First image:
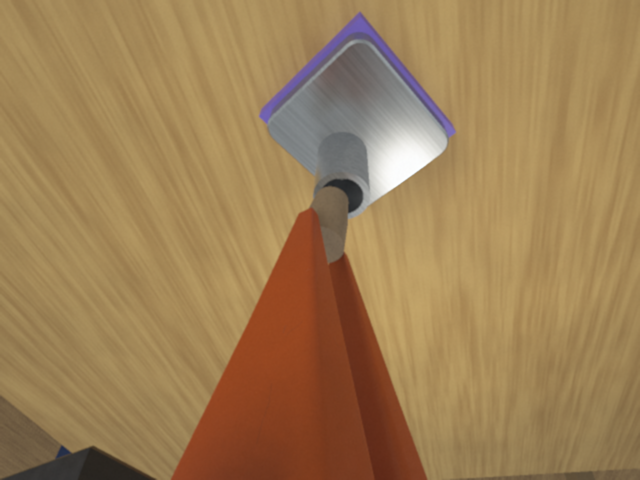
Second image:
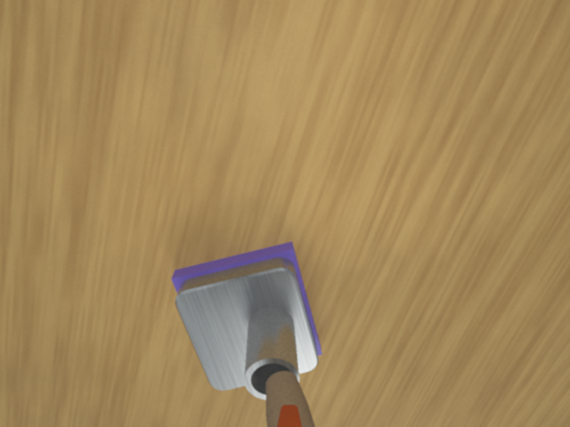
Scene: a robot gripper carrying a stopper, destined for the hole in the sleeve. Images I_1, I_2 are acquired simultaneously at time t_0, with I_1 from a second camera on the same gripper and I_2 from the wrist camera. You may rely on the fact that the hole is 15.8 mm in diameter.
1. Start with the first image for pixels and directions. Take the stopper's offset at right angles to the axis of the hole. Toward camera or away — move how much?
1.1 mm toward the camera.

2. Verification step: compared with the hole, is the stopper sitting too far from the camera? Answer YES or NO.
YES

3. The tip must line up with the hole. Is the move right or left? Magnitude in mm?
Right, 3.6 mm
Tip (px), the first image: (331, 200)
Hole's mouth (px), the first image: (341, 196)
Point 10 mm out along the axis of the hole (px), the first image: (341, 213)
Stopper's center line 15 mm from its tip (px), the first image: (324, 226)
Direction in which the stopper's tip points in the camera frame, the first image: [0.17, -0.65, 0.74]
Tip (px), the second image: (281, 383)
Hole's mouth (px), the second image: (271, 379)
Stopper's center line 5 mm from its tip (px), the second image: (284, 394)
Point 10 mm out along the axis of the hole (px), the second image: (272, 401)
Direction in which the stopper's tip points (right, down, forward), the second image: [-0.18, -0.41, 0.89]
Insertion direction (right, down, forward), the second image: [-0.05, -0.38, 0.92]
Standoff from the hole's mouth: 1.0 mm
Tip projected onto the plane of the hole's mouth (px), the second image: (281, 381)
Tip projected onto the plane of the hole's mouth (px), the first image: (331, 198)

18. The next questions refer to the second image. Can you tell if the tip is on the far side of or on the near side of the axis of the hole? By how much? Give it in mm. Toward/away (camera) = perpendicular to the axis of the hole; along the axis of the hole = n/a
Far side, 0.9 mm

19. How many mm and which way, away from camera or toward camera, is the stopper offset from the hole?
0.9 mm away from the camera.
